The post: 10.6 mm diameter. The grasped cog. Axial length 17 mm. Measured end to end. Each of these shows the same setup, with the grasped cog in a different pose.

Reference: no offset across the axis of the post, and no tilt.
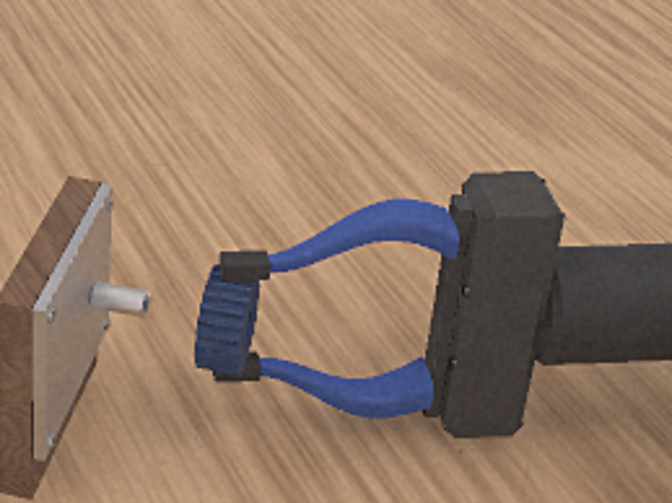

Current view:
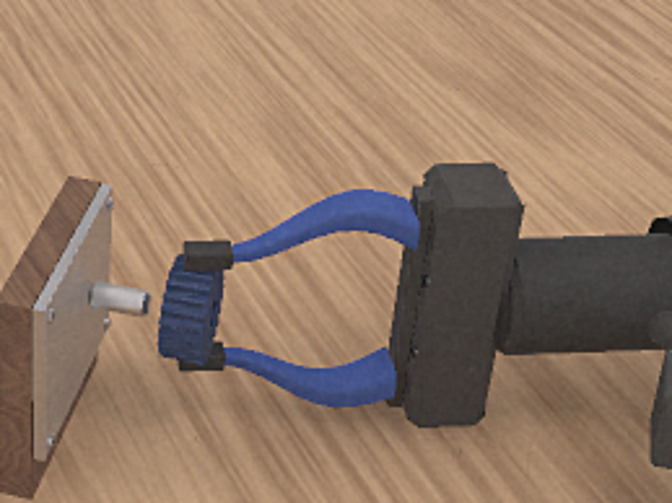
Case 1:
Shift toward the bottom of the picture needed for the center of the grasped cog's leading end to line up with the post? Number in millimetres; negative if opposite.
1.3
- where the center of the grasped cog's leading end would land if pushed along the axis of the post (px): (151, 301)
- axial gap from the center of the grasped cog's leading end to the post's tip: 7.5 mm

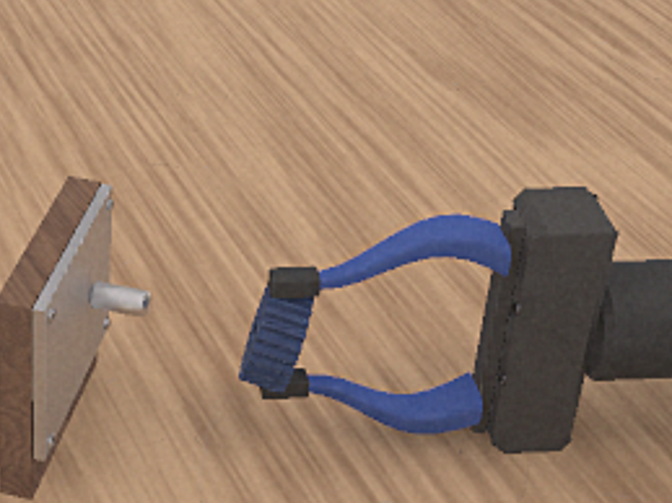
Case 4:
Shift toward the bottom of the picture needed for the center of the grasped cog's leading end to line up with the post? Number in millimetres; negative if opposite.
-1.5
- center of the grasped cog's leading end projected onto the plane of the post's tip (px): (149, 308)
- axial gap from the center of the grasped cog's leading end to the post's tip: 41.3 mm

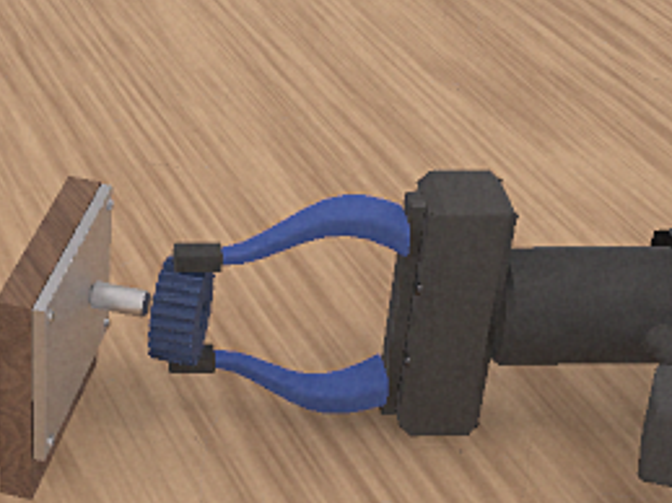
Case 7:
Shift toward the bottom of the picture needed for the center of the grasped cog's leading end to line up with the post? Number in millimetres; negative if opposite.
0.1
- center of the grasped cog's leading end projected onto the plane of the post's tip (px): (150, 304)
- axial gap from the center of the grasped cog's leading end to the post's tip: 4.1 mm

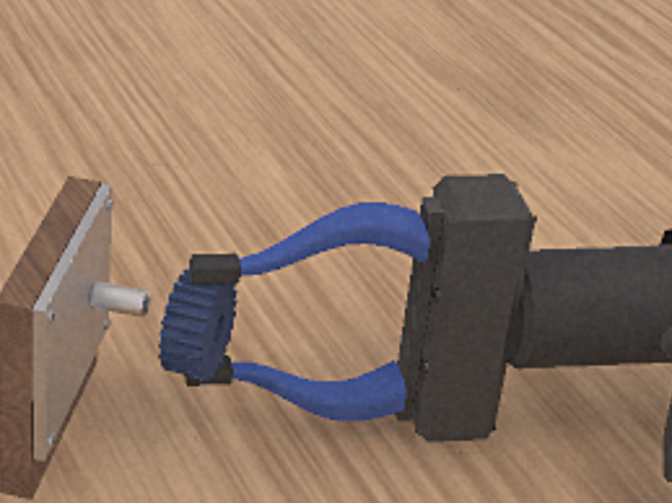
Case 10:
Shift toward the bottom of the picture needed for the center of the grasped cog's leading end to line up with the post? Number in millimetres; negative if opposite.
-3.2
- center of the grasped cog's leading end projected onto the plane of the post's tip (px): (147, 312)
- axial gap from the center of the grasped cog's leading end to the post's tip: 12.1 mm

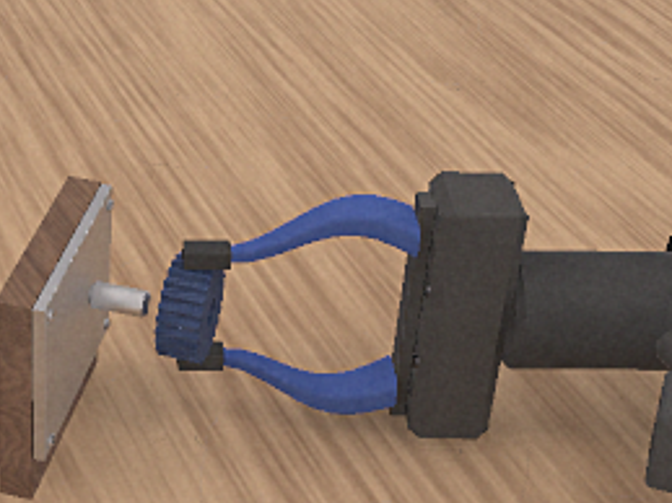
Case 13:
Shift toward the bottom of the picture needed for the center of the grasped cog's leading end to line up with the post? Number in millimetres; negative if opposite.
2.0
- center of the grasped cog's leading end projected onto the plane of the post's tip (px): (151, 300)
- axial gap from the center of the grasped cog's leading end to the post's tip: 7.2 mm

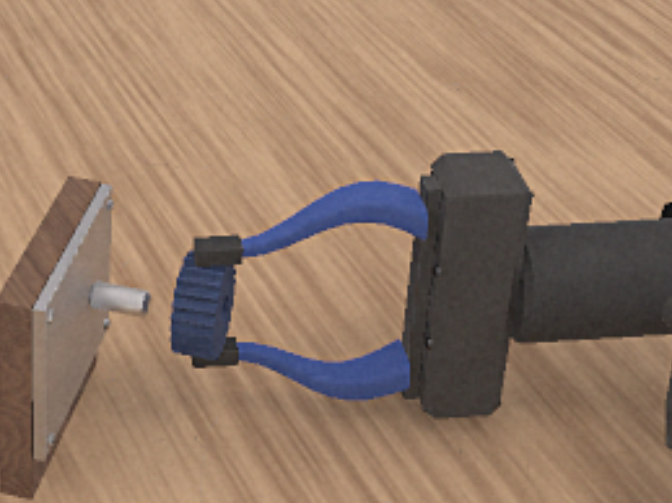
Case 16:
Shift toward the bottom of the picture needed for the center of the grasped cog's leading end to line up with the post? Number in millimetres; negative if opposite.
3.6
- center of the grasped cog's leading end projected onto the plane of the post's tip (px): (154, 296)
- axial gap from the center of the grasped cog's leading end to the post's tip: 11.3 mm
